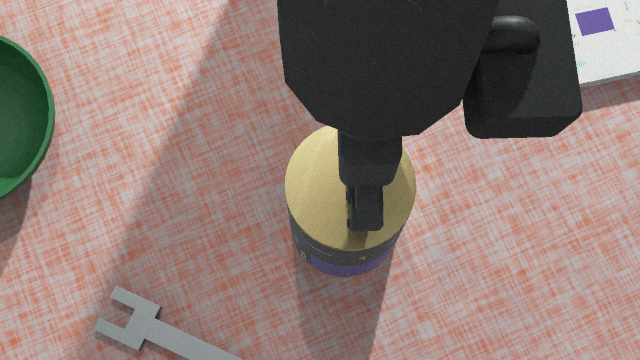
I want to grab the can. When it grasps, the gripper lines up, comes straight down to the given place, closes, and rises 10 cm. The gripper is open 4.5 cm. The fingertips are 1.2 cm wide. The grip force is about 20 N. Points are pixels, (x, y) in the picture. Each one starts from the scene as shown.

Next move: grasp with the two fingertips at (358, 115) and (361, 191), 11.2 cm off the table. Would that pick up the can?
No

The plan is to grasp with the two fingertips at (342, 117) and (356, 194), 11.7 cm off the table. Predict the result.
The fingers miss it, and close on air.
